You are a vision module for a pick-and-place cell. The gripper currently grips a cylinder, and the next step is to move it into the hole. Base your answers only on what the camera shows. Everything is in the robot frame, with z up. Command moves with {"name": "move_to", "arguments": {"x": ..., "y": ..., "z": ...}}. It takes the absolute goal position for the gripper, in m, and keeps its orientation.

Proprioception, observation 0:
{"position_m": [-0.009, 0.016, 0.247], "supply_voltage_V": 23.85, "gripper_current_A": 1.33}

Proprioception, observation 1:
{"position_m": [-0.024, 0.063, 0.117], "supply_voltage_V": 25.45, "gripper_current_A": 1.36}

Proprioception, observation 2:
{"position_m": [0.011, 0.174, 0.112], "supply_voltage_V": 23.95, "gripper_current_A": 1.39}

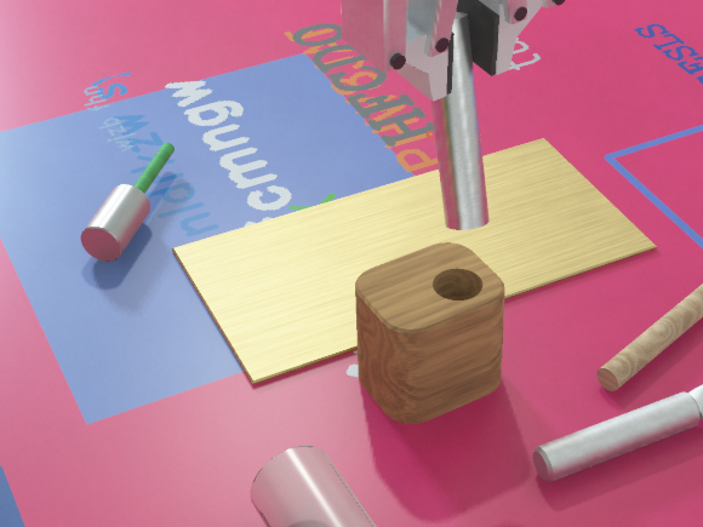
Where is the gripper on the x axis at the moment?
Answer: 0.011 m
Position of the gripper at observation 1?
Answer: [-0.024, 0.063, 0.117]
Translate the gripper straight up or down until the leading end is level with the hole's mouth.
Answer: {"name": "move_to", "arguments": {"x": 0.011, "y": 0.174, "z": 0.085}}
